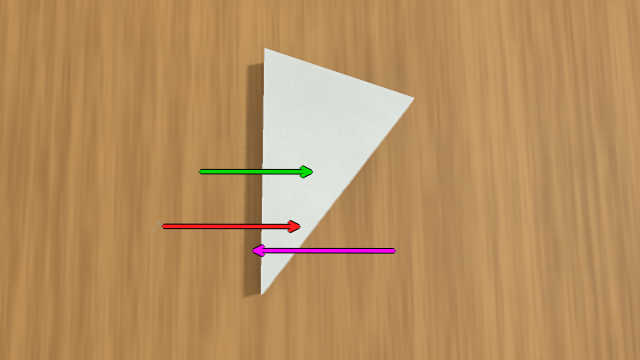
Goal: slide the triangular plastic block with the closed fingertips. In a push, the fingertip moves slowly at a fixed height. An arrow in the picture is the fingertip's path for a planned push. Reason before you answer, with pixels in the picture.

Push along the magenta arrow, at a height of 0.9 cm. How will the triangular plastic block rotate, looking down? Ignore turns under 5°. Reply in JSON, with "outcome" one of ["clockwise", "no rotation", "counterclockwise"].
Center of mass: [314, 148]
Path: [393, 250] to [254, 250]
Looking along the push, its line passes 3.3 cm left of the center of mass.
Pushing on the left turns it clockwise.
Answer: {"outcome": "clockwise"}
